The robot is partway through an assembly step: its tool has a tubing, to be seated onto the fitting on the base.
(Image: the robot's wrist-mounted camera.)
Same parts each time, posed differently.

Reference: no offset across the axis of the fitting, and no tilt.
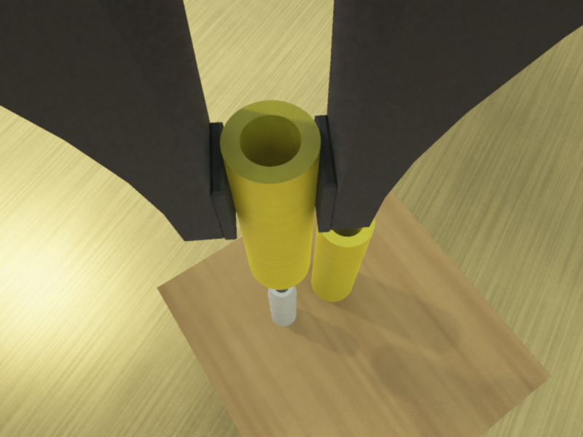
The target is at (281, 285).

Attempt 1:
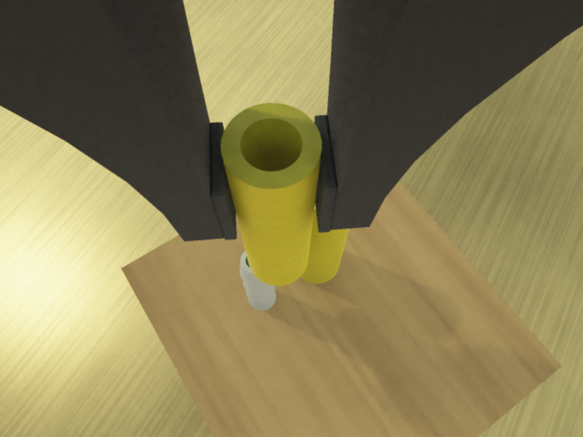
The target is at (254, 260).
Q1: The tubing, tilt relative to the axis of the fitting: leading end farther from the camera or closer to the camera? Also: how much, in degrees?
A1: 2° farther

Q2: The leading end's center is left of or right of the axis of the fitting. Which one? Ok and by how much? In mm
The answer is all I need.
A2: 5.1 mm right
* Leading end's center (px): (278, 257)

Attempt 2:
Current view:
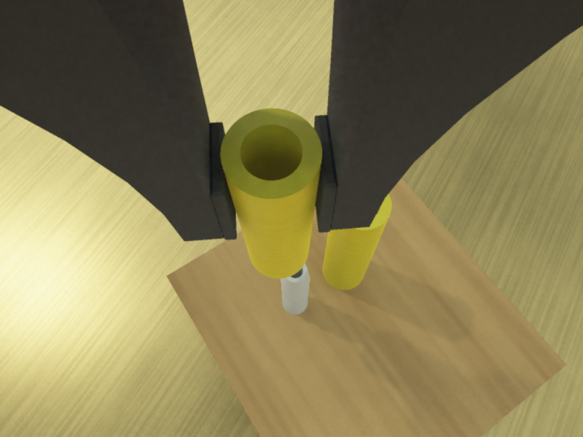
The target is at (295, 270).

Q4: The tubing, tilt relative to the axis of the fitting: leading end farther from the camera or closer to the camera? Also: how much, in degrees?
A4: 6° farther

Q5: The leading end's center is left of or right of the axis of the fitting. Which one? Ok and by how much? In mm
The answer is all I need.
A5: 3.6 mm left
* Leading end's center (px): (278, 249)

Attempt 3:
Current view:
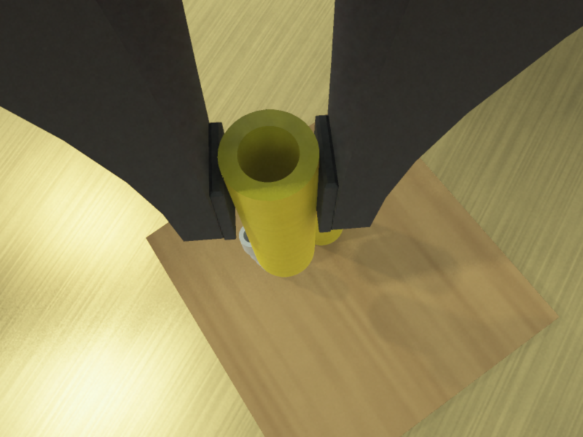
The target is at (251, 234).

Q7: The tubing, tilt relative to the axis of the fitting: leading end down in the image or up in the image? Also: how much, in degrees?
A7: 2° down

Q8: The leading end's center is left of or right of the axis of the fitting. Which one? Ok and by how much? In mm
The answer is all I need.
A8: 8.8 mm right
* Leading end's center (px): (284, 248)

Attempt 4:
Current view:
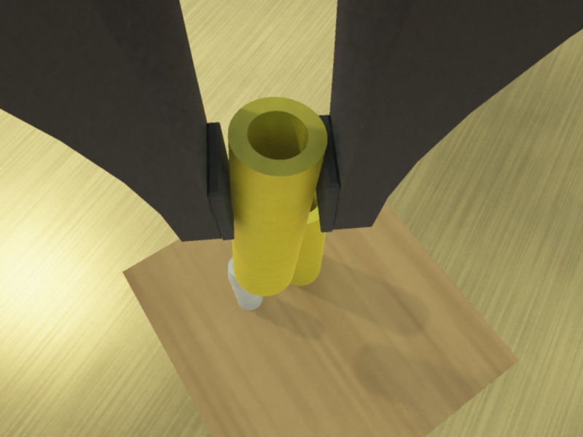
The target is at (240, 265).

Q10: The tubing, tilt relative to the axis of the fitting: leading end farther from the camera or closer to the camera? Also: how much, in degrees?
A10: 2° closer

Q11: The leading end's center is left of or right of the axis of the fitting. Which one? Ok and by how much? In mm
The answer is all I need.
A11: 5.0 mm right
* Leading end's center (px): (264, 267)

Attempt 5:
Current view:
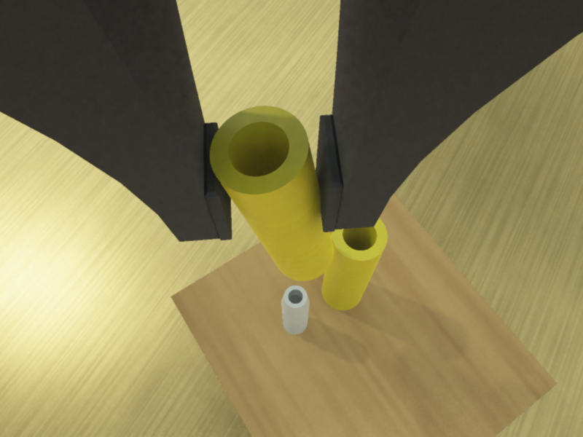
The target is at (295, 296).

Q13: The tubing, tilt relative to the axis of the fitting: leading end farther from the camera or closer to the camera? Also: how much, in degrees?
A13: 4° farther

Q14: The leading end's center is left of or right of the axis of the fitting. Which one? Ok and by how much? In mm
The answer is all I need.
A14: 1.6 mm right
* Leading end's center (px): (303, 252)

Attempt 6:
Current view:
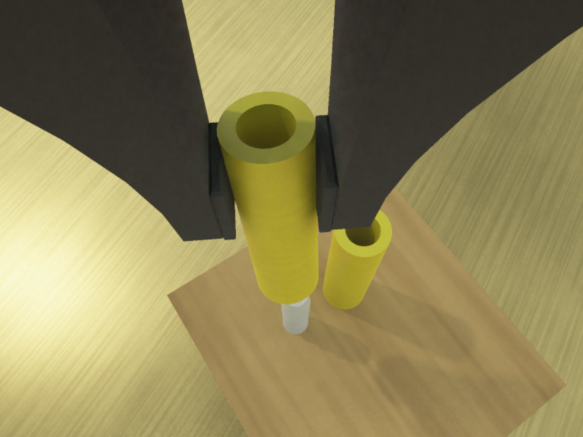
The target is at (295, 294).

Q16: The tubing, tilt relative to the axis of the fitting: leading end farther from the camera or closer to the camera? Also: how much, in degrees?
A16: 8° closer

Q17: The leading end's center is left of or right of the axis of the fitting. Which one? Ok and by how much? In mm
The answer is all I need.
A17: 1.7 mm left
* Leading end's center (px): (287, 276)

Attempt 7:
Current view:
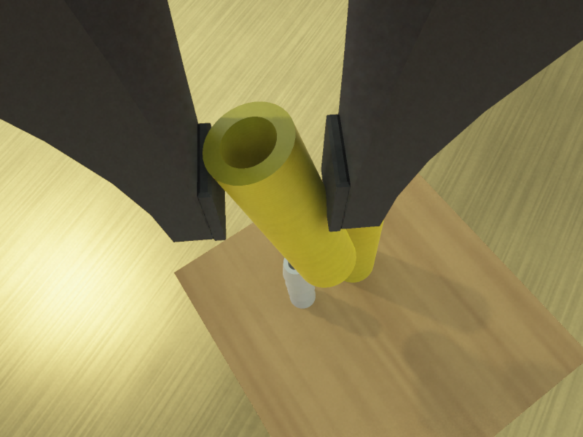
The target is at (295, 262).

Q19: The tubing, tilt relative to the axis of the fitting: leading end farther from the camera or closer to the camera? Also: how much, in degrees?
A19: 1° closer

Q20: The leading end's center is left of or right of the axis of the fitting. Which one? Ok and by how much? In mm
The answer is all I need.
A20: 6.8 mm right
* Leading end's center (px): (326, 258)
